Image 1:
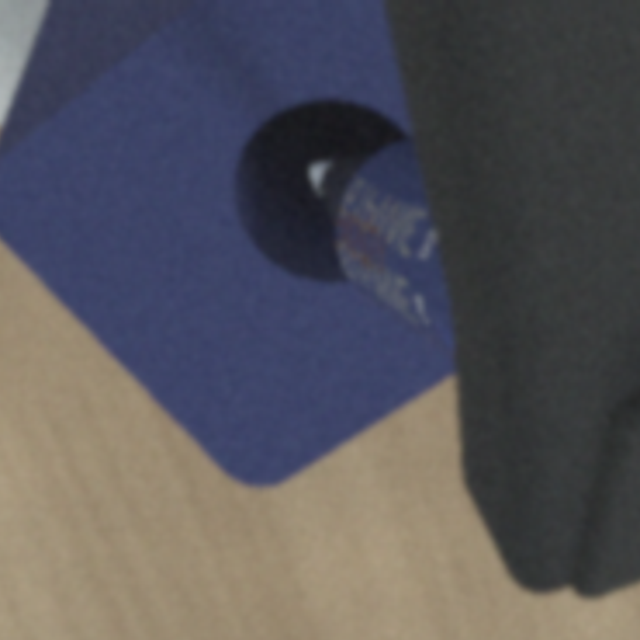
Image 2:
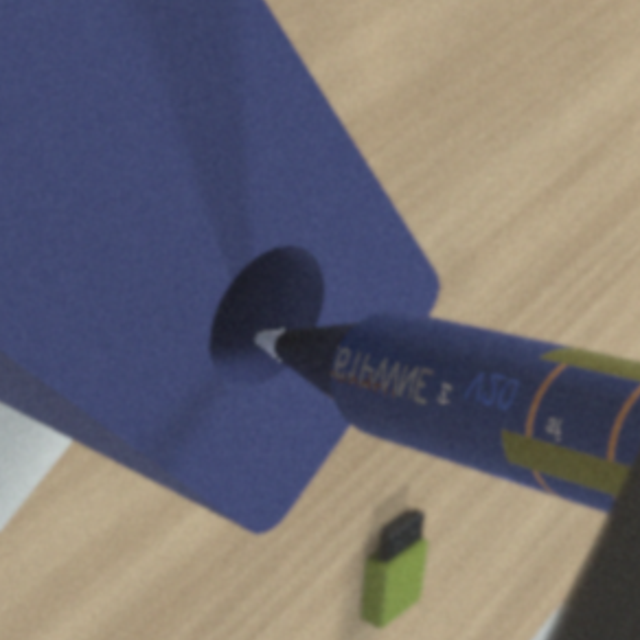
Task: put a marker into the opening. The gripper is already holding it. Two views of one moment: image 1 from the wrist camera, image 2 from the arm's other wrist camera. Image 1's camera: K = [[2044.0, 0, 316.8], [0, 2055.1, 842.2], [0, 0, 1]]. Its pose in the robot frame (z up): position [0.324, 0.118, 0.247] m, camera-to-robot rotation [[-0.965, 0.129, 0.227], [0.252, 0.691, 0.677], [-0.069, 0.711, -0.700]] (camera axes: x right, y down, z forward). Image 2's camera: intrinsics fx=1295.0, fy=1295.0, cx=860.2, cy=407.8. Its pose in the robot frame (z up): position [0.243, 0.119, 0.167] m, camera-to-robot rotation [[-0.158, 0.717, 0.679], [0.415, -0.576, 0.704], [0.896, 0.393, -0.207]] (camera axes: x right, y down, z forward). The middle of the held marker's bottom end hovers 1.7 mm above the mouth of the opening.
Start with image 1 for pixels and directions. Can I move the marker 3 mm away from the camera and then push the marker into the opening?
No. Swing the marker's back end 18° left and 21° away from the camera, pivoting on its leading end. Then make that move, and slide it straight in.
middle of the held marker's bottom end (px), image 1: [317, 172]
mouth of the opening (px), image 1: [331, 194]
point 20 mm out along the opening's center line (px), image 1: [317, 300]
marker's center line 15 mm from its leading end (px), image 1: [365, 198]
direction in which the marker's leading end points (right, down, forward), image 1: [-0.29, -0.44, 0.85]
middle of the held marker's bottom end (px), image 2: [261, 338]
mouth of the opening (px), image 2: [269, 317]
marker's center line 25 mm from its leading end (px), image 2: [368, 367]
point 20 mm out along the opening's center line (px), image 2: [396, 377]
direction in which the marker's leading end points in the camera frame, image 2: [-0.78, -0.17, 0.61]
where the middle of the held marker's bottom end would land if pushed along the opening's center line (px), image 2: [250, 333]
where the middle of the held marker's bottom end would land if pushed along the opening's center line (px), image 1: [319, 163]
